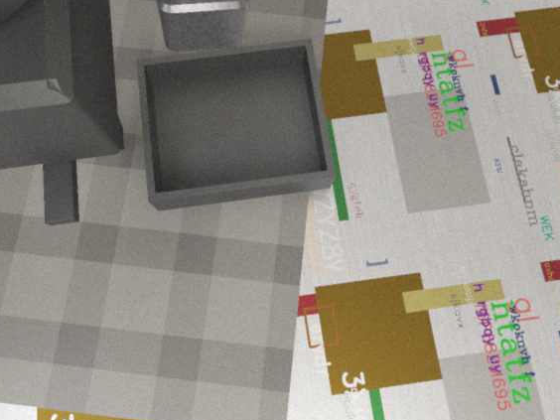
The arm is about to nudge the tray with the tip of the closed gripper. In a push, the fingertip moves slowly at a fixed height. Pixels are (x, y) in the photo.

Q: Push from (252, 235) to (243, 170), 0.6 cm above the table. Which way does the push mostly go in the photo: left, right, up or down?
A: up

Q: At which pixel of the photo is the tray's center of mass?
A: (235, 127)

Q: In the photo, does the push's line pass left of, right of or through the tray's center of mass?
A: Through it

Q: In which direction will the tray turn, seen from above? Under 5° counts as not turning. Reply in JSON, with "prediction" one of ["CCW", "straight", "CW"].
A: {"prediction": "straight"}
